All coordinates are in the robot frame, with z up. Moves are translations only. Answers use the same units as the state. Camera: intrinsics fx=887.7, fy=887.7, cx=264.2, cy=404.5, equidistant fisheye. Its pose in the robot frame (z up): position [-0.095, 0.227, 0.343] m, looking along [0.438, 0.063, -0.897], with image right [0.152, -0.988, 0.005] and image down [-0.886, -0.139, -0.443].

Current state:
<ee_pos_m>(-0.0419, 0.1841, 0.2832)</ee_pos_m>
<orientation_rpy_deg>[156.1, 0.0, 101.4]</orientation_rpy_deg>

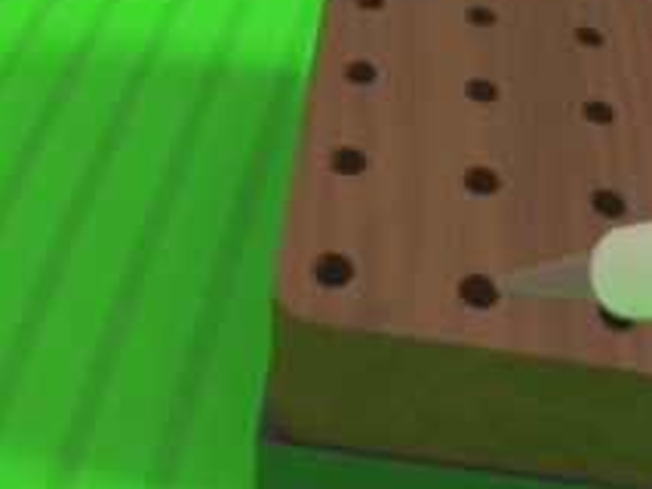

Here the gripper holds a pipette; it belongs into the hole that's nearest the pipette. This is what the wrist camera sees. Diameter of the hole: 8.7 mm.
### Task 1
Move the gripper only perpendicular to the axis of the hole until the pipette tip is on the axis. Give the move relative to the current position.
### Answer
(0.0061, 0.0011, 0.0000)
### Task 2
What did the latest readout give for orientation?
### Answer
[156.1, 0.0, 101.4]
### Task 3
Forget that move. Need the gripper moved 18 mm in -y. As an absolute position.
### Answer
(-0.0419, 0.1661, 0.2832)
